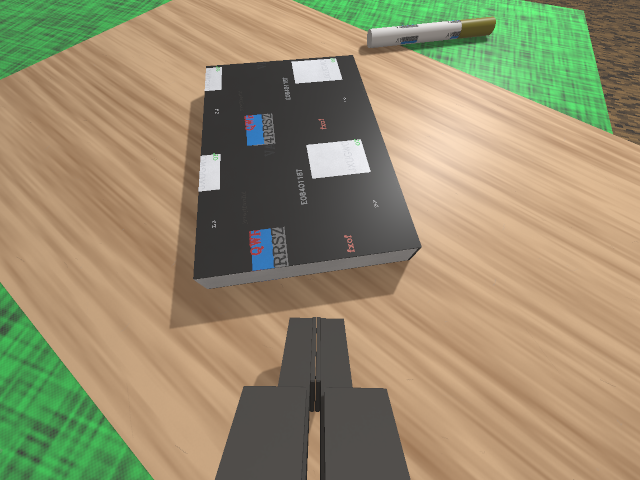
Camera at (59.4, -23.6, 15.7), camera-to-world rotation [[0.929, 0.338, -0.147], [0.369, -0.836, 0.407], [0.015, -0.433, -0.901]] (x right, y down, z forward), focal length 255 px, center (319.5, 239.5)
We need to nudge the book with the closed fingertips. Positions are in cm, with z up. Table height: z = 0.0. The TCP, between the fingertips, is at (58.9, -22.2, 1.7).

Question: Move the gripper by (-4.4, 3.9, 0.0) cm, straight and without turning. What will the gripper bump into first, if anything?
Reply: The book

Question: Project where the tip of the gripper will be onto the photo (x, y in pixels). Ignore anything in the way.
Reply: (273, 239)

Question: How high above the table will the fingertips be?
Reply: 1.7 cm

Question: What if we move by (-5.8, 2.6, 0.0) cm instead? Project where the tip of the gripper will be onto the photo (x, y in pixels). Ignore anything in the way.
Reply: (244, 249)
